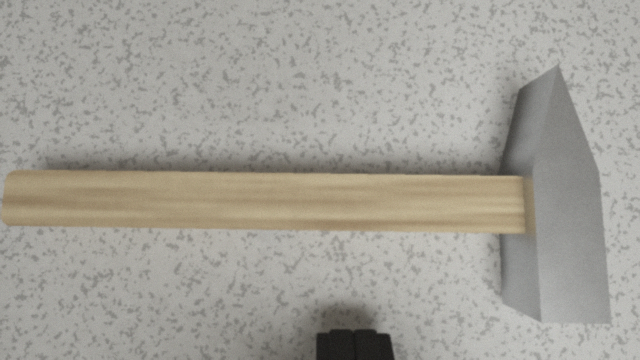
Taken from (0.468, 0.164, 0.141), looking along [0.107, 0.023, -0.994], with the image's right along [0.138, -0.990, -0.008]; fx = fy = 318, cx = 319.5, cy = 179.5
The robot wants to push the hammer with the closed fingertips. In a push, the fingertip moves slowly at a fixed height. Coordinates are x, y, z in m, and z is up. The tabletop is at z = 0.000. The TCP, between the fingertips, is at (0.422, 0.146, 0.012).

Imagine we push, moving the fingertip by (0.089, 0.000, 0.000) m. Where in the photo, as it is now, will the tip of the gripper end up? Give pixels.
(378, 118)

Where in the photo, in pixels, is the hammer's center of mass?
(510, 212)

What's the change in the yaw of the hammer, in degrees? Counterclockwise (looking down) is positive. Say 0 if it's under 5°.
-42
